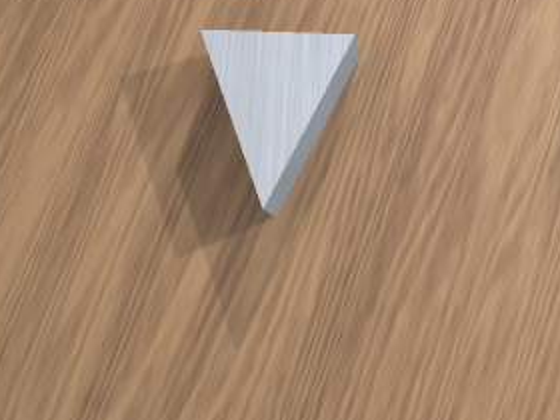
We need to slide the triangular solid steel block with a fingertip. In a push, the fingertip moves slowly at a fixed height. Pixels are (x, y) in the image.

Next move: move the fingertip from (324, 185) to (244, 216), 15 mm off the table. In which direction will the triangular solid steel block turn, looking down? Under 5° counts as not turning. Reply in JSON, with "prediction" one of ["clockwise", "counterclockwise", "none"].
{"prediction": "clockwise"}
